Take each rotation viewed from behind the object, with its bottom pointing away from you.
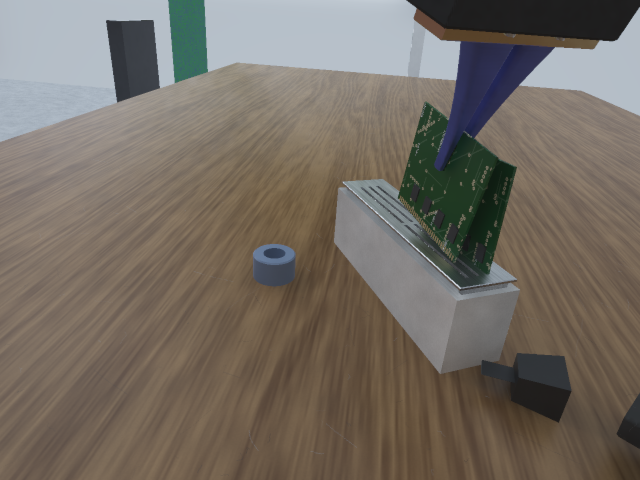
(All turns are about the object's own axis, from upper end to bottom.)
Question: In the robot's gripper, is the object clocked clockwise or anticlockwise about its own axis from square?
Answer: Clockwise
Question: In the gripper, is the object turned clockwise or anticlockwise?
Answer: Clockwise
